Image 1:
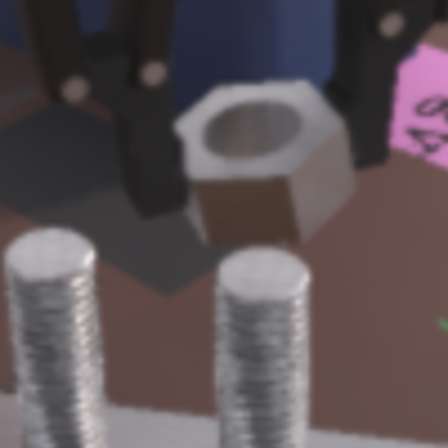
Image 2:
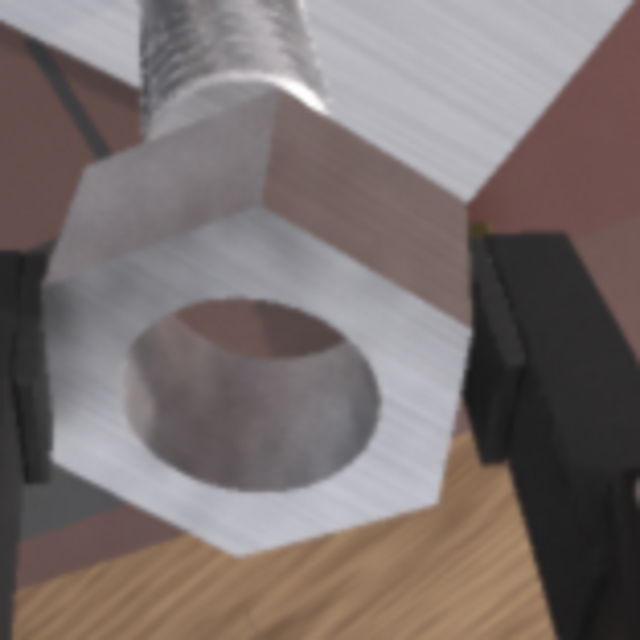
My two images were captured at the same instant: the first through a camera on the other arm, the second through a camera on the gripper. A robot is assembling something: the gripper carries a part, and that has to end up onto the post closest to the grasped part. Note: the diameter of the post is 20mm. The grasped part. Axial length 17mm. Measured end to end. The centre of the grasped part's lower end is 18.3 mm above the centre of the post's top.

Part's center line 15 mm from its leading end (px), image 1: (253, 137)
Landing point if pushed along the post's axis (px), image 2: (252, 157)
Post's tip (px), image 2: (241, 159)
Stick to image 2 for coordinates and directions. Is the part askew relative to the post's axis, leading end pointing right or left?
Right
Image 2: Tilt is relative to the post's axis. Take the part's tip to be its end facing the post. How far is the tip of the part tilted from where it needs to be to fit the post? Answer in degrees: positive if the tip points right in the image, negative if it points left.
+10°
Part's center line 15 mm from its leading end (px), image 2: (251, 384)
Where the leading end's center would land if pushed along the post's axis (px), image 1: (266, 271)
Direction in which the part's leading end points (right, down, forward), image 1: [0.23, 0.83, 0.51]
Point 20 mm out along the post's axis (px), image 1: (261, 191)
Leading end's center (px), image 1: (266, 197)
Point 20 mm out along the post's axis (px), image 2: (258, 284)
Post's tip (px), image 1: (261, 273)
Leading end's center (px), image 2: (269, 270)
